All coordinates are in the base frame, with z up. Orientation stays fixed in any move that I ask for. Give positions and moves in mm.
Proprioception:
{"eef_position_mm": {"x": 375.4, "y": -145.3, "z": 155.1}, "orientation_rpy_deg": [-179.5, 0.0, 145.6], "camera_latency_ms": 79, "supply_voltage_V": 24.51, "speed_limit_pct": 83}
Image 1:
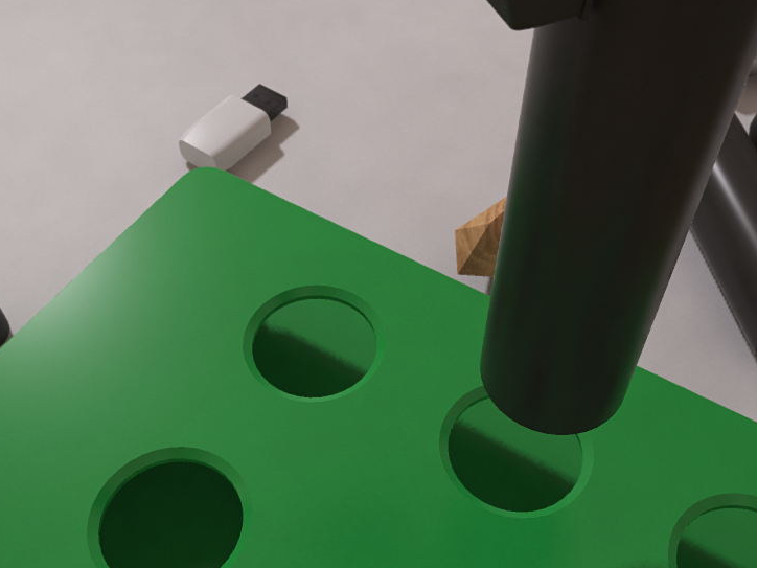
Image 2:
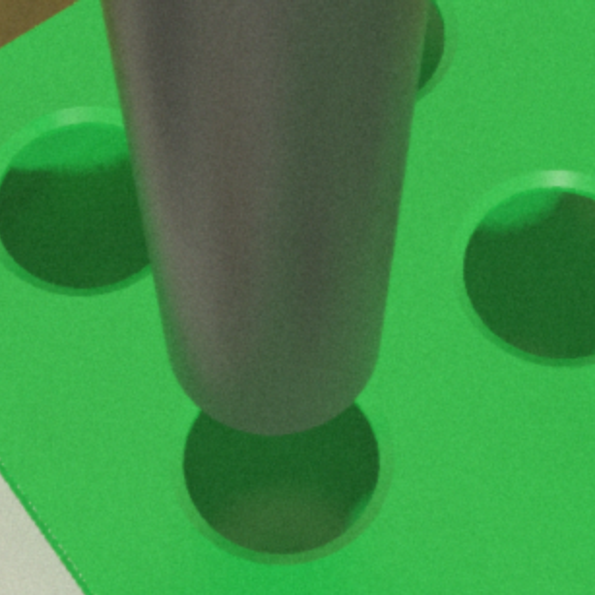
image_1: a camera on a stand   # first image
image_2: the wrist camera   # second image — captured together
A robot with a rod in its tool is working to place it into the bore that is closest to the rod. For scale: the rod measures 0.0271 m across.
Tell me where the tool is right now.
{"x": 375.4, "y": -145.3, "z": 155.1}
